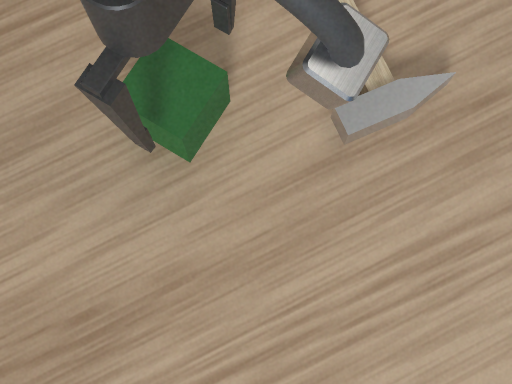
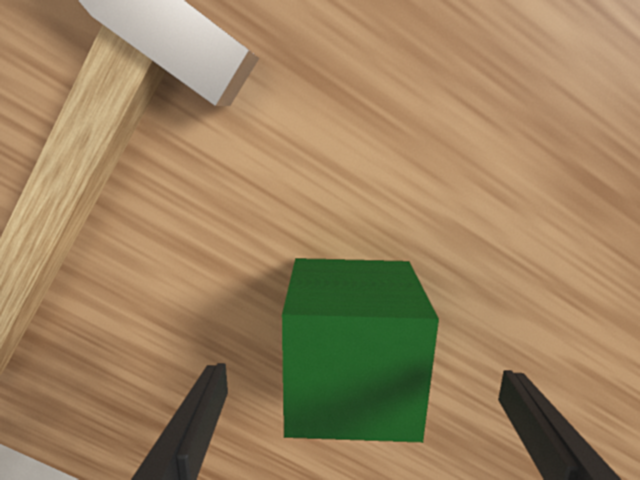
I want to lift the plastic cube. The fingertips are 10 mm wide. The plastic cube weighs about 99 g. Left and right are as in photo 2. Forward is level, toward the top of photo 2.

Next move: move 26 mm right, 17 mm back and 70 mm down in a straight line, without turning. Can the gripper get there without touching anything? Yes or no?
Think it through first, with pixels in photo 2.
Path of the gripper's tip: (362, 381) to (405, 311)
Height above the table: 64 mm to -6 mm
After 40 mm, a finger hits the plastic cube at (283, 382).
Answer: No
